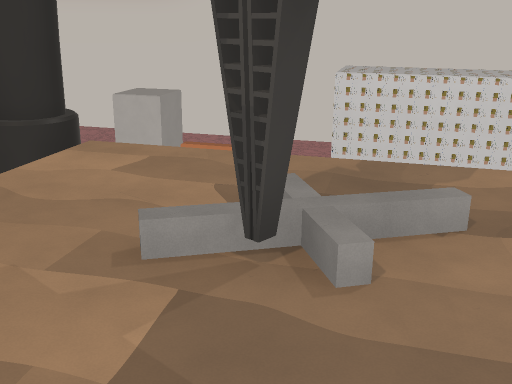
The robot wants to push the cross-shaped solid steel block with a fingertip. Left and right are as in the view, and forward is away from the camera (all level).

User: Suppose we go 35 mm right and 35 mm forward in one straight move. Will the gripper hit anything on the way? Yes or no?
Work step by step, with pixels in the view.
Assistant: Path of the gripper's tip: (260, 236) to (328, 211)
Height above the table: 12 mm to 12 mm
After 13 mm, a finger hits the cross-shaped solid steel block at (281, 209).
Answer: Yes
